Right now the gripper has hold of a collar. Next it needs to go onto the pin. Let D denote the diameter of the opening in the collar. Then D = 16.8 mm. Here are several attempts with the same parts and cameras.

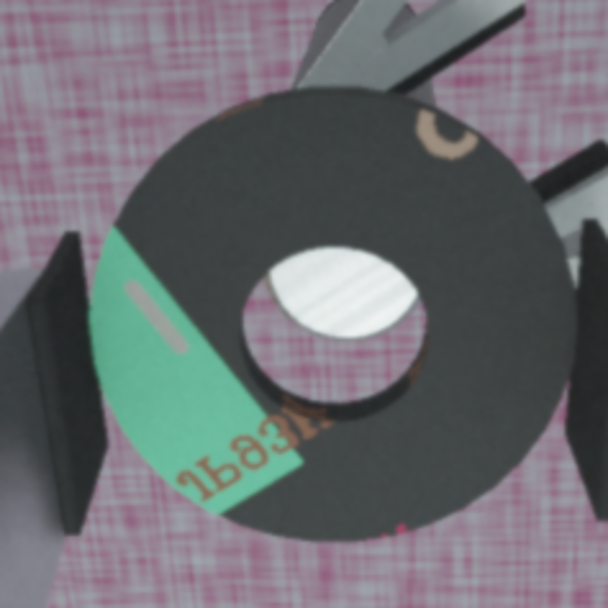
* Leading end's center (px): (334, 320)
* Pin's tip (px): (346, 267)
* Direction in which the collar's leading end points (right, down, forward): [-0.01, -0.41, 0.91]

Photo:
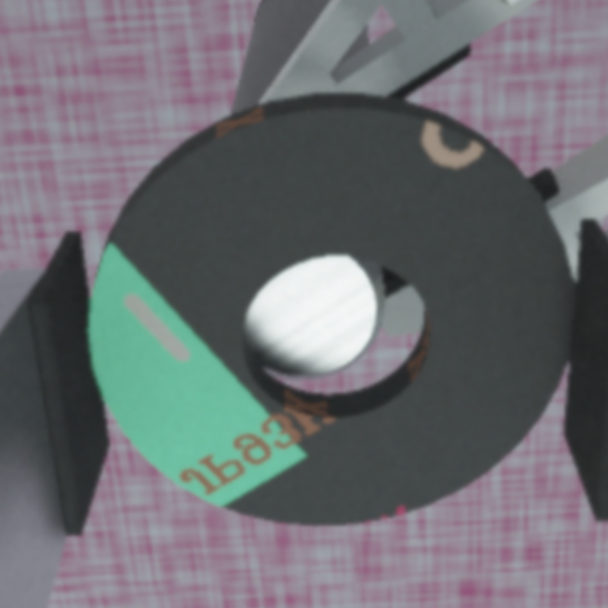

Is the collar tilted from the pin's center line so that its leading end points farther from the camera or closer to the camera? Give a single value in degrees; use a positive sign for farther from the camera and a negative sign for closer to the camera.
-5.0
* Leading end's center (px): (333, 318)
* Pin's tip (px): (300, 311)
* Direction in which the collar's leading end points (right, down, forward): [-0.09, -0.54, 0.84]

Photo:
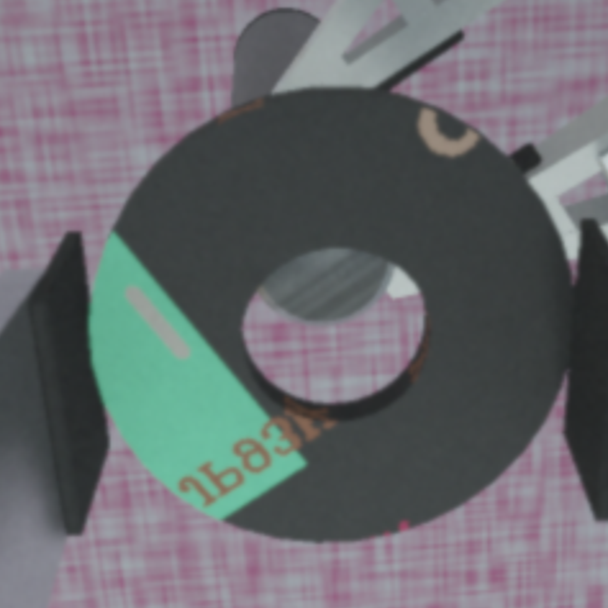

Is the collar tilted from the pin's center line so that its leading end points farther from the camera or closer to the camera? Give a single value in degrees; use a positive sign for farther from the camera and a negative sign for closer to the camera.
-0.5
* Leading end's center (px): (333, 320)
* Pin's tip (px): (322, 260)
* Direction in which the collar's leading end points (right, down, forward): [-0.08, -0.41, 0.91]

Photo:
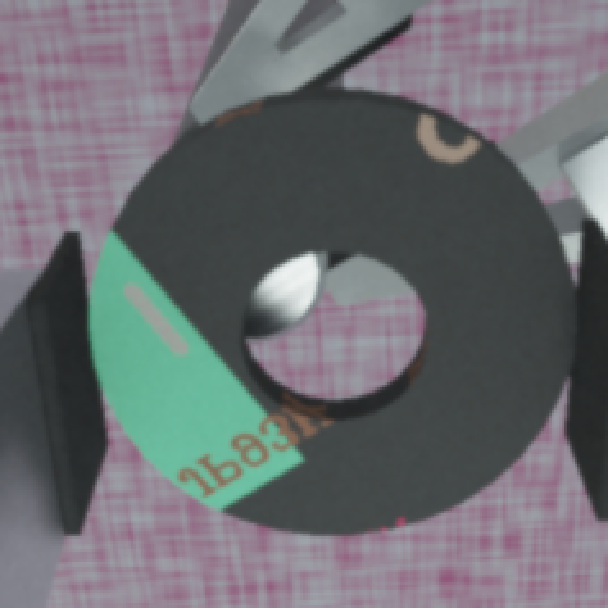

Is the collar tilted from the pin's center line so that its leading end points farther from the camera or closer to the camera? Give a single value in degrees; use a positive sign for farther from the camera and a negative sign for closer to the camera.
-0.3
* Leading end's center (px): (334, 319)
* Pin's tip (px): (244, 274)
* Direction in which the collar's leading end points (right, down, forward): [-0.02, -0.46, 0.89]

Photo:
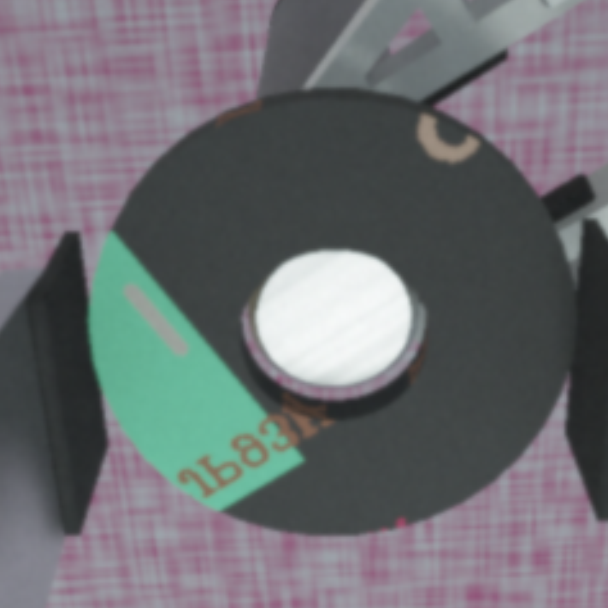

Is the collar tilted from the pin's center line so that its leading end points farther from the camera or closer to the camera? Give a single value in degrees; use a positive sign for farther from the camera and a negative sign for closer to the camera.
0.0
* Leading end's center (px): (334, 319)
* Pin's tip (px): (334, 319)
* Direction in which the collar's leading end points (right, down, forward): [-0.02, -0.46, 0.89]

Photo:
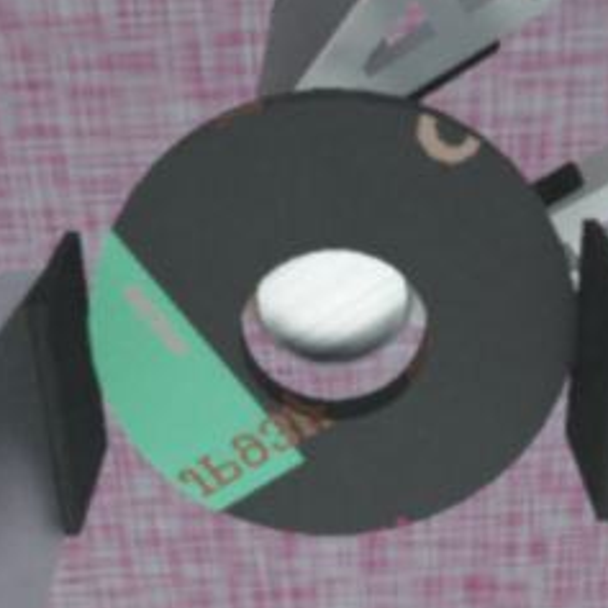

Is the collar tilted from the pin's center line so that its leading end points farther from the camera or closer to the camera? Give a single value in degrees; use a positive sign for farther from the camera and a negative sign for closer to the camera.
-0.2
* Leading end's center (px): (334, 319)
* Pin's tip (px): (332, 299)
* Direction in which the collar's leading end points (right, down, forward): [-0.02, -0.47, 0.88]

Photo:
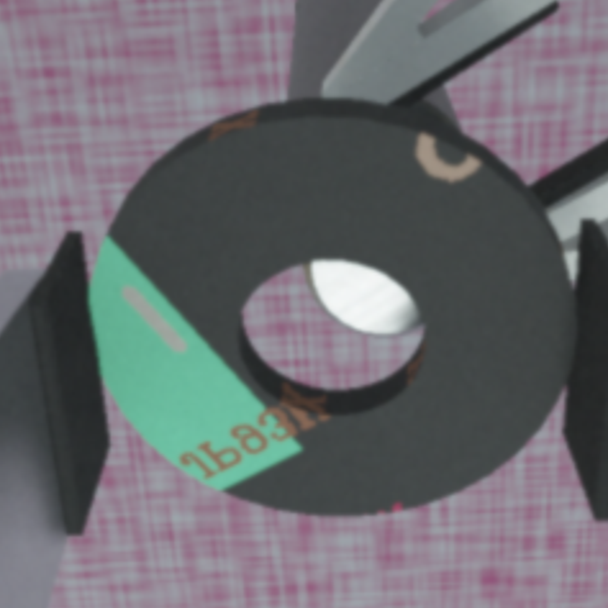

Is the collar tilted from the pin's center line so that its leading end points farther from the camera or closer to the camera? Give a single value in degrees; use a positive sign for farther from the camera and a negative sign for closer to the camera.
-8.6
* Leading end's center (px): (333, 316)
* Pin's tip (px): (388, 265)
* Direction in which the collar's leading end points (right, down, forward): [0.04, -0.59, 0.80]

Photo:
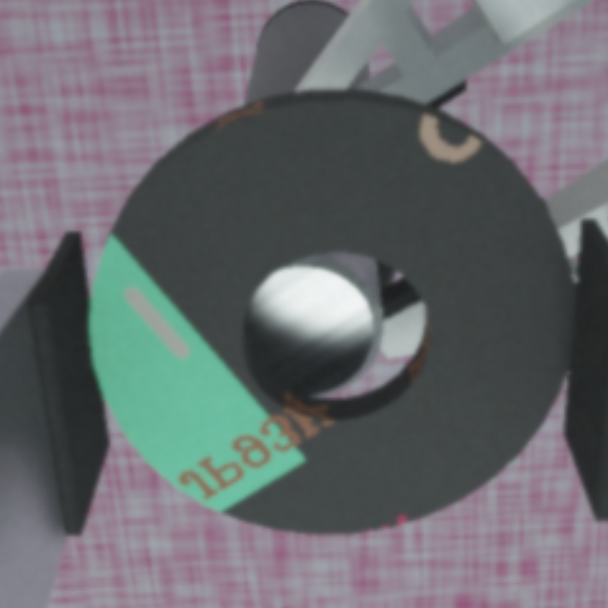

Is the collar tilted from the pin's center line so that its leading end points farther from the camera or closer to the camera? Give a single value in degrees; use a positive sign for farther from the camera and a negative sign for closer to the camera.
-1.5
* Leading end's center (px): (334, 319)
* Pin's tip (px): (302, 333)
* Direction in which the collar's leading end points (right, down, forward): [-0.06, -0.47, 0.88]
